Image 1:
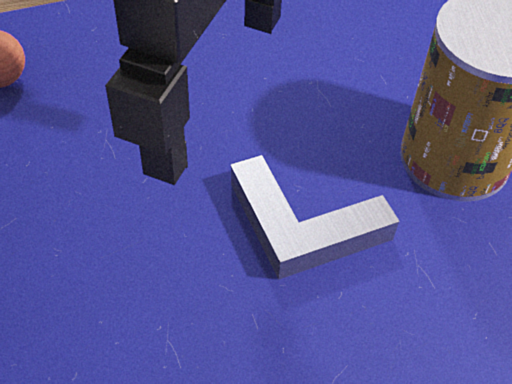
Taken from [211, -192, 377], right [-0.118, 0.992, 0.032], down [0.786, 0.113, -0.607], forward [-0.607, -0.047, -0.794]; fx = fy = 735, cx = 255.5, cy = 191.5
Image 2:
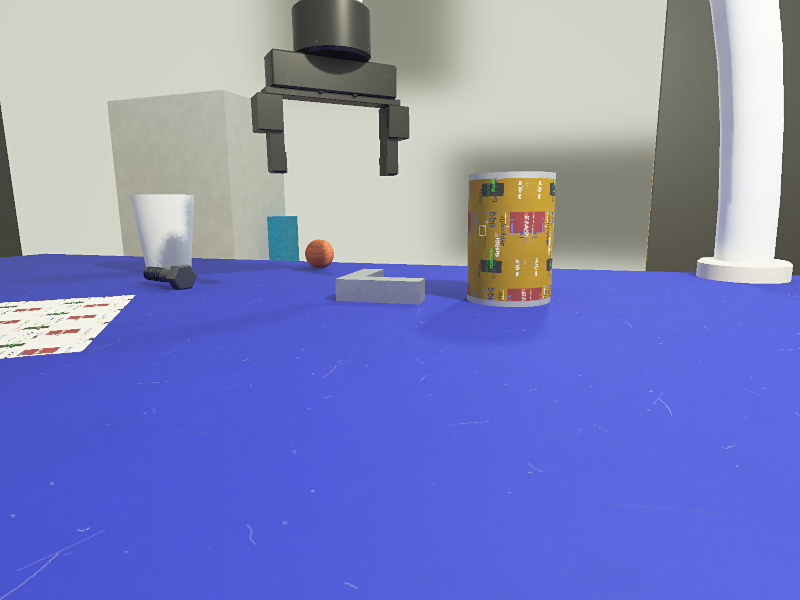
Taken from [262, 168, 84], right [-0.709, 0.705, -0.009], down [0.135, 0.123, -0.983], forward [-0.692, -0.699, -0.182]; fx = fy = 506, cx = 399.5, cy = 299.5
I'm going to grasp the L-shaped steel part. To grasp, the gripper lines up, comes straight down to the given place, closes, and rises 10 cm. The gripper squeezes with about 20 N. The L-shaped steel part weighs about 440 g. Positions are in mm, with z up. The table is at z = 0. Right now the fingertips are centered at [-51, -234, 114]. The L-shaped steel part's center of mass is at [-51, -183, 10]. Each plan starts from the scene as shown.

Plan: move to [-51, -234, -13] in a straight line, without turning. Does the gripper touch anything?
Yes.

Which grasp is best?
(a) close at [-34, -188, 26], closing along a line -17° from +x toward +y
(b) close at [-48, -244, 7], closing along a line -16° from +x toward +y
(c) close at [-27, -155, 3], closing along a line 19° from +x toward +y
(c)

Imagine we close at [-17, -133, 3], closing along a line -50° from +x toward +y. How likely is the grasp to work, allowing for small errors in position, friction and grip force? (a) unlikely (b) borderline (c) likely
a

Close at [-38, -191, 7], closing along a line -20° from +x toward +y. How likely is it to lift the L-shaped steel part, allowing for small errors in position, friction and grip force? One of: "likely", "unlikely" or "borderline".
likely

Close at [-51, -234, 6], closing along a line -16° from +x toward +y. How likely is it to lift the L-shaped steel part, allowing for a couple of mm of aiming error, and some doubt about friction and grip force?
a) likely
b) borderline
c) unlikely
b

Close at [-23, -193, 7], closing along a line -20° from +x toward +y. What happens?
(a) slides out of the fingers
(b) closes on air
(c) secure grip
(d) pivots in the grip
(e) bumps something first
c

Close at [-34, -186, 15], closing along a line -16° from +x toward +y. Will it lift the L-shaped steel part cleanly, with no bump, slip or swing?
Yes
